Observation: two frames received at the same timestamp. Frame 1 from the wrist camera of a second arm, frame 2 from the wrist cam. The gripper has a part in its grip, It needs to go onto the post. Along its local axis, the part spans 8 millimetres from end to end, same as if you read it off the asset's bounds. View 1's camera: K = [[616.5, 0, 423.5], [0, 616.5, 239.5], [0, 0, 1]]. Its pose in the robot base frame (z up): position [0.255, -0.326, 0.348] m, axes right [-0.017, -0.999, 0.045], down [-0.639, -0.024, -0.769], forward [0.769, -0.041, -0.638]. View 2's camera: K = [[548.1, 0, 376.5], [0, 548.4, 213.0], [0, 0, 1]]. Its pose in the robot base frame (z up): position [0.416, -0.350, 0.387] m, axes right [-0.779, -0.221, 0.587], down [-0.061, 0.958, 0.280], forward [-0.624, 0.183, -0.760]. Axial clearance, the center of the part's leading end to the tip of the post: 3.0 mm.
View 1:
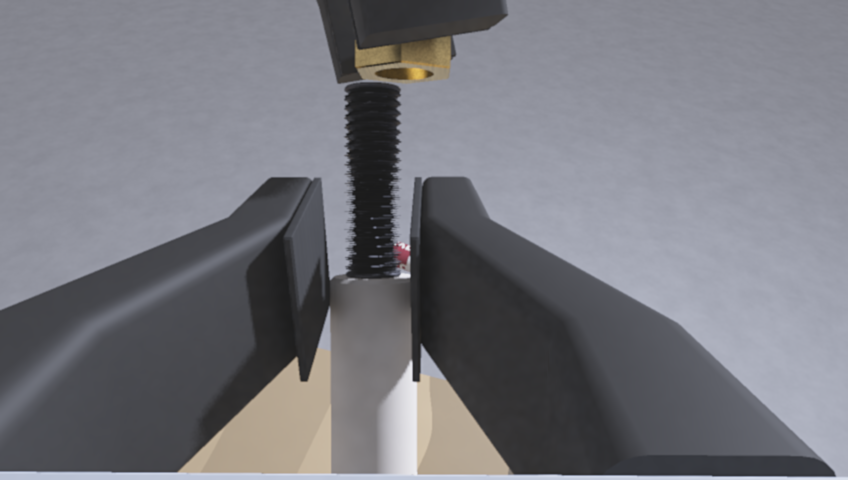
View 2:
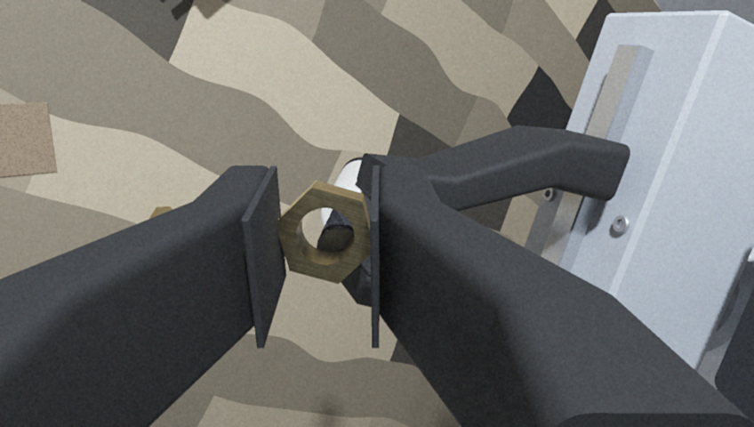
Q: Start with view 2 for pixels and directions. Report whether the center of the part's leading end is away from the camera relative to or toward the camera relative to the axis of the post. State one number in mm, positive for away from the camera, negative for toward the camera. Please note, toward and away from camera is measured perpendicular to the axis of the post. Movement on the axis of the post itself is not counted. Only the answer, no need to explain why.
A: -5
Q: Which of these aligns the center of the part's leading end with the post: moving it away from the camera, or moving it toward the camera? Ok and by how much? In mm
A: Away, 5 mm
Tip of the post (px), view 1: (372, 87)
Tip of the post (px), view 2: (339, 250)
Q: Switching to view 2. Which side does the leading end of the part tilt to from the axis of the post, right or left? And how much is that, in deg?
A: Left, 1°
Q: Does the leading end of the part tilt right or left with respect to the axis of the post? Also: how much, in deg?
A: Left, 1°
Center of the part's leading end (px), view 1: (404, 74)
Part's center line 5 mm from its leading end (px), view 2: (326, 231)
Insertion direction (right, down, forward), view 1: [0.00, 1.00, 0.04]
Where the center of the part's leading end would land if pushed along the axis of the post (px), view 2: (330, 222)
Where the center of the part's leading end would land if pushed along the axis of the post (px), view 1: (404, 91)
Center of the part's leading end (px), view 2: (329, 225)
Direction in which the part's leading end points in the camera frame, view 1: [0.00, 1.00, 0.06]
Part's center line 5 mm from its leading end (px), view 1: (404, 45)
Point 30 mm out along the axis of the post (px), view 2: (323, 306)
